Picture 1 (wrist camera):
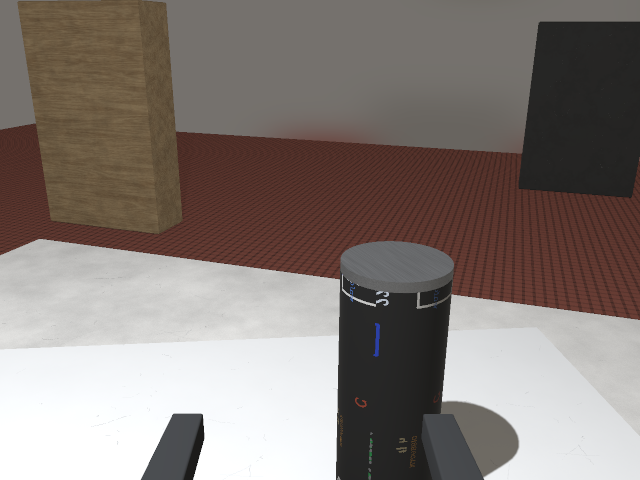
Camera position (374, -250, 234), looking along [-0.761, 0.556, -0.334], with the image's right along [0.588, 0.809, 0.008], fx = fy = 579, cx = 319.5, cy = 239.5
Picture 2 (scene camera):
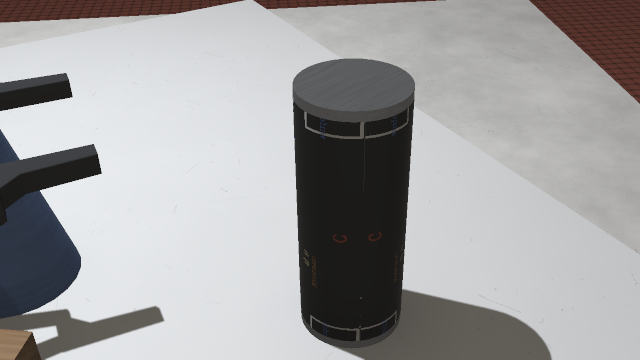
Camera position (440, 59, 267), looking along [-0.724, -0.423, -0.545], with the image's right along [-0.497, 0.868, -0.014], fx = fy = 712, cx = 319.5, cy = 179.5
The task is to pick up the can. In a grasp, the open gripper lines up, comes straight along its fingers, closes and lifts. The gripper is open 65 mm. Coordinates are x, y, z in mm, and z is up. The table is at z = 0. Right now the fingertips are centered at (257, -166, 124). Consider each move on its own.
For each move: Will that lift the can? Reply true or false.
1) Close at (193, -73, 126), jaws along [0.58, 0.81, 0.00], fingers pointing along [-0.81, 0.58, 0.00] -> true
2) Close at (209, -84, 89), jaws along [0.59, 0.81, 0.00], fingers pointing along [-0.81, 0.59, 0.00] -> false
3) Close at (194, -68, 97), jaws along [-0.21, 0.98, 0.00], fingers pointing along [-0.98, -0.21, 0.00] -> true
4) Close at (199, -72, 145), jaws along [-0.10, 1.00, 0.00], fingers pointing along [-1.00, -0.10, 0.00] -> false
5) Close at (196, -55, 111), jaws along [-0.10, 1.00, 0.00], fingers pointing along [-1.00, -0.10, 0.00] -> false
